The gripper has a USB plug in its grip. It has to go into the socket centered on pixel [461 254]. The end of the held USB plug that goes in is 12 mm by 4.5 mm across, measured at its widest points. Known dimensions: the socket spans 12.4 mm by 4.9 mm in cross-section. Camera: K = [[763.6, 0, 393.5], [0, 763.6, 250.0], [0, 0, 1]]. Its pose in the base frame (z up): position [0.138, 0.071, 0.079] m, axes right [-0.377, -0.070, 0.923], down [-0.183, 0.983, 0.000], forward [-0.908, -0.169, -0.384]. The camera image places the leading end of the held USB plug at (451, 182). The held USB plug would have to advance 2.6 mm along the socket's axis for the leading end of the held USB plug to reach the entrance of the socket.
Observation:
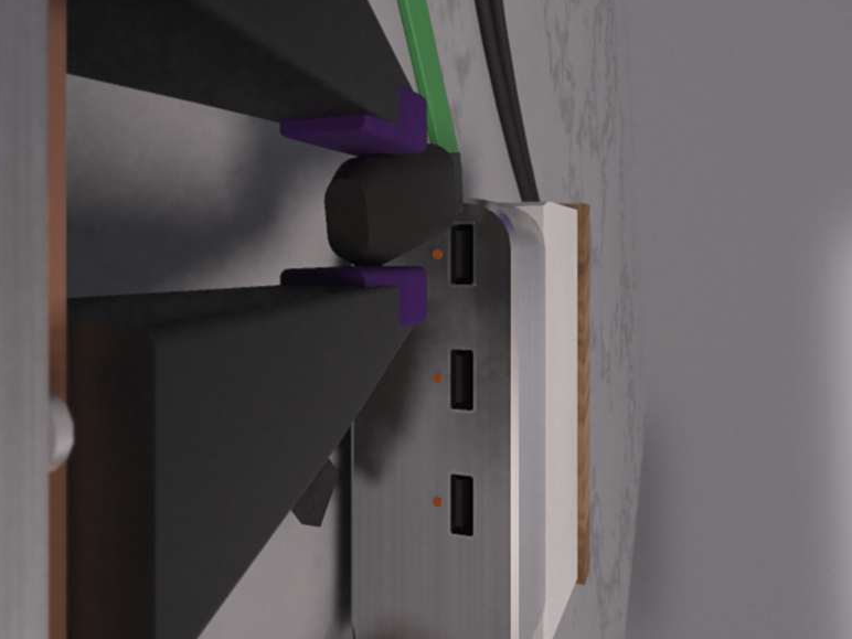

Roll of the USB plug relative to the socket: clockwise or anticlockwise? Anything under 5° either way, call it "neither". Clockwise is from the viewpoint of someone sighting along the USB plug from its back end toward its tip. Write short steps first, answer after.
Across its tip, its midline runs from (450, 152) to (453, 211)
Matched to the socket, that would run from (450, 152) to (453, 211)
So it's rolled about 0°
So: neither

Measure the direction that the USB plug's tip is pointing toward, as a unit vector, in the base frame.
[-0.93, -0.37, 0.00]

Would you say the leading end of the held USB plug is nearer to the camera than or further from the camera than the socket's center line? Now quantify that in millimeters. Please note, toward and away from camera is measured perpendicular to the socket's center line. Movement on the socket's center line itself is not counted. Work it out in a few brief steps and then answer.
Tip at (451, 182), socket at (461, 254)
Gap along the axis ≈ 2.6 mm
Pushed straight in, it lands at (455, 183)
Its miss has a component of 15.1 px further from the camera
Scale that way ≈ 4.64 px/mm
Offset = 15.1 / 4.64 = 3.3 mm
So: Further, 3.3 mm

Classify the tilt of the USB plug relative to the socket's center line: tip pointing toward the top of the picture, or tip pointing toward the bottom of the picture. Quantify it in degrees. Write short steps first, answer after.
Tip at (451, 182)
30 mm back along its center line: (395, 202)
If it were straight, that would be at (395, 167)
The difference has a component of 34.5 px toward the bottom of the picture
At about 6.01 px/mm, that's 34.5 / 6.01 = 5.7 mm
Its back end leans asin(5.7 / 30) = 11° that way, so its tip points toward the top of the picture
So: Up, 11°

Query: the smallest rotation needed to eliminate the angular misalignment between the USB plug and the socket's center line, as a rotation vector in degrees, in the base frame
[0, 0, -11]

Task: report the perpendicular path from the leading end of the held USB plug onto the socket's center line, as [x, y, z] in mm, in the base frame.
[-2.7, 14.4, 1.3]

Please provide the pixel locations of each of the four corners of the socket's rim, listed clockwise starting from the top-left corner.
(450, 224), (473, 224), (473, 284), (450, 284)

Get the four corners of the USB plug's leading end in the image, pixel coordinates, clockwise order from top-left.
(439, 153), (460, 151), (464, 211), (443, 211)

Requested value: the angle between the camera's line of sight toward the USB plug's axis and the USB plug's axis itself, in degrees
19°

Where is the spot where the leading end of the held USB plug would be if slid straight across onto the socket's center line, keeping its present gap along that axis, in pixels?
(457, 254)
